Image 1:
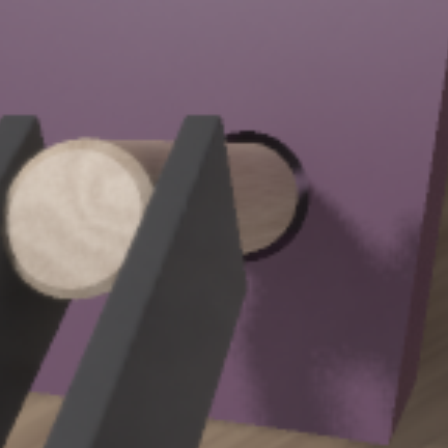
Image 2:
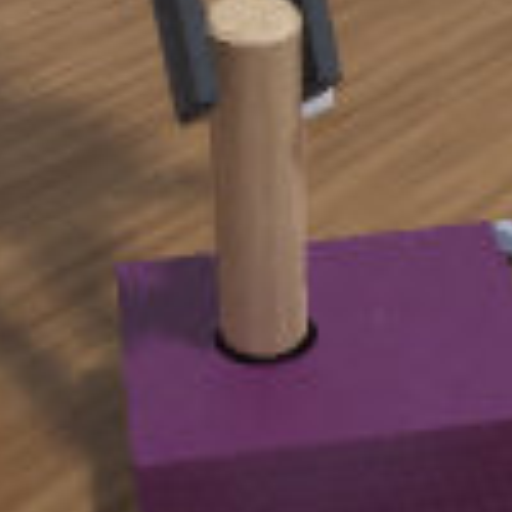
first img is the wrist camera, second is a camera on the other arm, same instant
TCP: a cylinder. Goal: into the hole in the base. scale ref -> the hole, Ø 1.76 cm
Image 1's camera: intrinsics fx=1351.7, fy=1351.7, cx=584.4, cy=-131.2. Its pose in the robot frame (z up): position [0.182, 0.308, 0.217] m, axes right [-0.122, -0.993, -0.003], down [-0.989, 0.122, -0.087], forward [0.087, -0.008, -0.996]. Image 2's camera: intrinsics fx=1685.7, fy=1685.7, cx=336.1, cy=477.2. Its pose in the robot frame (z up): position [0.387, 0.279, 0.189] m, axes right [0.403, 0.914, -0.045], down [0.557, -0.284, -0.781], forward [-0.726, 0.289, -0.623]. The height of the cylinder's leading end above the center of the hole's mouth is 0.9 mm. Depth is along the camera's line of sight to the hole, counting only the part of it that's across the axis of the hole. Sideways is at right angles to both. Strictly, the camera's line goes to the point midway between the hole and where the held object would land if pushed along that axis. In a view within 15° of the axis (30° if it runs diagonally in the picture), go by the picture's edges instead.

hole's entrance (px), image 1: (245, 196)
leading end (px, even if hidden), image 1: (245, 197)
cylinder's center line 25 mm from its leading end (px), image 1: (190, 204)
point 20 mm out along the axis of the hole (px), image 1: (203, 221)
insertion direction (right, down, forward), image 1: [0.00, 0.09, 1.00]
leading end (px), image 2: (264, 332)
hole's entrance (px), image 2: (266, 336)
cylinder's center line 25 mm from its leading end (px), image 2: (259, 212)
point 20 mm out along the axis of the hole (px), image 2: (257, 234)
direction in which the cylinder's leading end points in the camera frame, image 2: [0.00, 0.71, 0.71]
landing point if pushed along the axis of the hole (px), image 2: (264, 336)
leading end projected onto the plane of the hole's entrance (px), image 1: (247, 196)

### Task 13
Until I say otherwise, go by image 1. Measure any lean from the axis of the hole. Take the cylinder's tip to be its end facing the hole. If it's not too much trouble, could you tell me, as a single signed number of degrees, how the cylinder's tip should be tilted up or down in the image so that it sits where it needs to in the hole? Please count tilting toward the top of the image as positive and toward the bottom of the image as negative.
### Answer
+6°

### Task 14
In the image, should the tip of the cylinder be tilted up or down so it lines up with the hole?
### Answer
up

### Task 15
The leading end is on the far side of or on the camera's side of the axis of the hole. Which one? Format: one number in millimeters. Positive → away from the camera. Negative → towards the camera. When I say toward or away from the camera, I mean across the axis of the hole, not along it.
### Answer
-0.3
